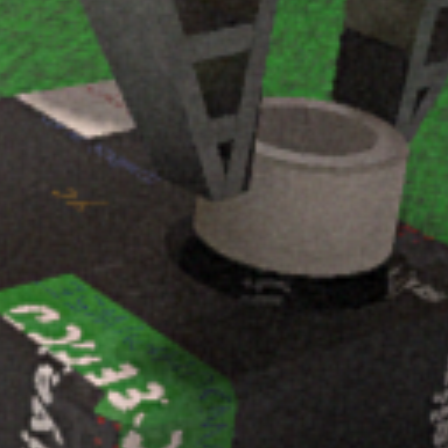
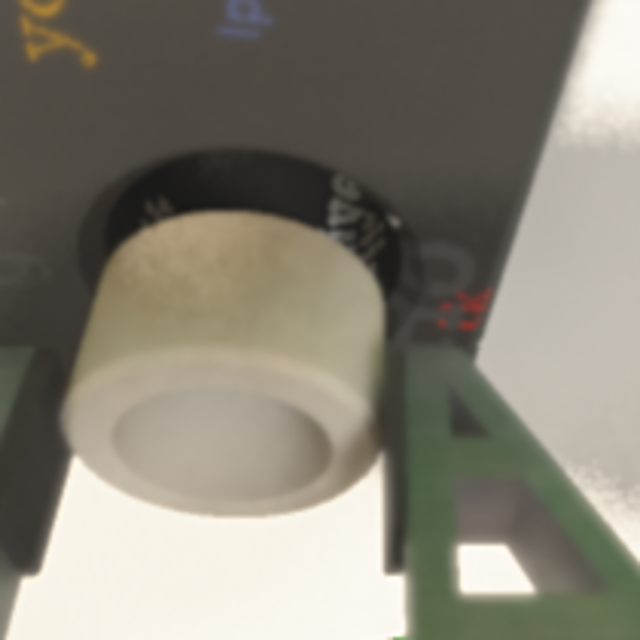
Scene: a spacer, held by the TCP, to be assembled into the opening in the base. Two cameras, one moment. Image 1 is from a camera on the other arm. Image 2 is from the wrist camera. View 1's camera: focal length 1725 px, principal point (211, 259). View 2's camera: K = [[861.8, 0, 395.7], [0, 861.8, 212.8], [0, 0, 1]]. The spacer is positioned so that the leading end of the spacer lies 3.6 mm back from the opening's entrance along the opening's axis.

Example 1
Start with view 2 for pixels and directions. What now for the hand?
It's lined up and straight, so push it straight in.
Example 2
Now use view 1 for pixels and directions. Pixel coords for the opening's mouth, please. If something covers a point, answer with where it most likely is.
(287, 254)
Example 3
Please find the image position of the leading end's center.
(293, 232)
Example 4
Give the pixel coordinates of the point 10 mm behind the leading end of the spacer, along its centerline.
(303, 160)
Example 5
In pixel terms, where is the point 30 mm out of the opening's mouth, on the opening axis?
(320, 34)
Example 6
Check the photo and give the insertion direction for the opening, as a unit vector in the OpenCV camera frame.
[-0.12, 0.90, 0.42]
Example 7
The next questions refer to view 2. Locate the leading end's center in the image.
(244, 311)
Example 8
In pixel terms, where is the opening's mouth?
(253, 276)
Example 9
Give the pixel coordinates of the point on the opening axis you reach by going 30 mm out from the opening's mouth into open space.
(206, 602)
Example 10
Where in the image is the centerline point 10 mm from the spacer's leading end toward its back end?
(230, 404)
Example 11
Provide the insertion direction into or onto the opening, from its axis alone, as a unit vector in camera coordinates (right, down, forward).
[-0.01, -0.71, 0.71]
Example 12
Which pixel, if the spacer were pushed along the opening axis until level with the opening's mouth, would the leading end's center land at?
(248, 281)
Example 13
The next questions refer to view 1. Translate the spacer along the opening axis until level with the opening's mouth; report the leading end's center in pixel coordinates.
(289, 257)
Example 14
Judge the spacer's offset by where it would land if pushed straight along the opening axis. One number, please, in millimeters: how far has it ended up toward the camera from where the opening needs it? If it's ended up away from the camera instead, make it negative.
+0.9 mm
